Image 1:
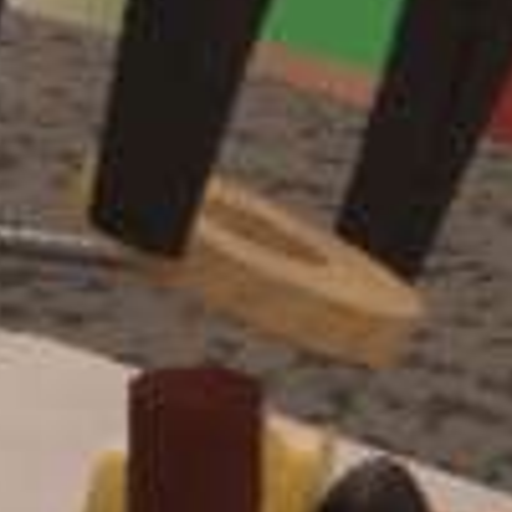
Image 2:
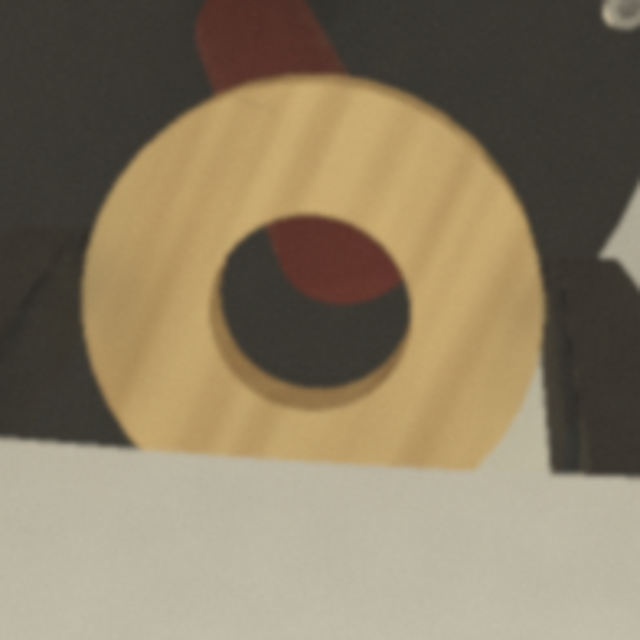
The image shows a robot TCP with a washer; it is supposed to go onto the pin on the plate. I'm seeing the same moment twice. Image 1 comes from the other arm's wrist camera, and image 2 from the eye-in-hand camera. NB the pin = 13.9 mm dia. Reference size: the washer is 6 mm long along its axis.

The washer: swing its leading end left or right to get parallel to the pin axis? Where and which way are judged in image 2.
left

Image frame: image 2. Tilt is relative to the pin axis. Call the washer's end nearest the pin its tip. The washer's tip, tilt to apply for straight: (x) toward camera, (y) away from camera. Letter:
x

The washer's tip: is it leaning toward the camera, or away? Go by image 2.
away

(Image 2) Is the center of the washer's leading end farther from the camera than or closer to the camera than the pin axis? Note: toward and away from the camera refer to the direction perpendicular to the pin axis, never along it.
closer

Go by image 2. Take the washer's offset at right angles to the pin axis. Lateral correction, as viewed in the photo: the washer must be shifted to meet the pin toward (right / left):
Right
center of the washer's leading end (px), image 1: (234, 280)
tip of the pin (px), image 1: (196, 386)
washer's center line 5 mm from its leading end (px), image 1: (254, 236)
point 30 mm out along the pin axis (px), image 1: (201, 97)
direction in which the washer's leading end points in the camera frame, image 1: [-0.42, 0.90, 0.09]
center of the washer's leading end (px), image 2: (316, 296)
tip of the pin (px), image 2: (352, 237)
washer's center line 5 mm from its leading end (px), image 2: (310, 311)
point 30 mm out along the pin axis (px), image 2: (445, 430)
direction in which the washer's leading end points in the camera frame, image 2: [0.00, -0.18, 0.98]
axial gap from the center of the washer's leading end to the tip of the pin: 10.0 mm
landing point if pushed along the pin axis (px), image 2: (292, 238)
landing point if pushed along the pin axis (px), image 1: (232, 374)
